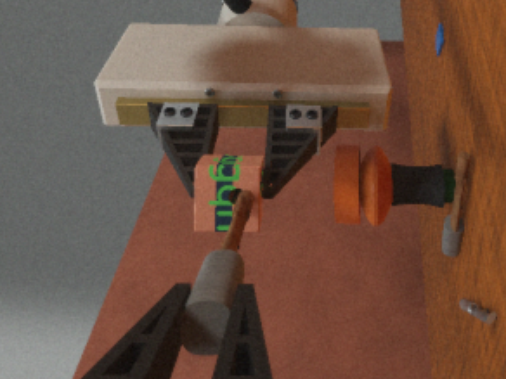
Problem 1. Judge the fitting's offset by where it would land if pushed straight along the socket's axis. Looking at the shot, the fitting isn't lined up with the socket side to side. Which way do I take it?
Left

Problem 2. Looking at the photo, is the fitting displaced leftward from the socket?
No

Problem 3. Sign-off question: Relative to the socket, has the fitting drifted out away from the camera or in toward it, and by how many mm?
In toward the camera, 1.2 mm

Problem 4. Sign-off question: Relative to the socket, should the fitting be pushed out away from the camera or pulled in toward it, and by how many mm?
Out away from the camera, 1.2 mm

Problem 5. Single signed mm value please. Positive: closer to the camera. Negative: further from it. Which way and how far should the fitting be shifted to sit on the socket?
-1.2
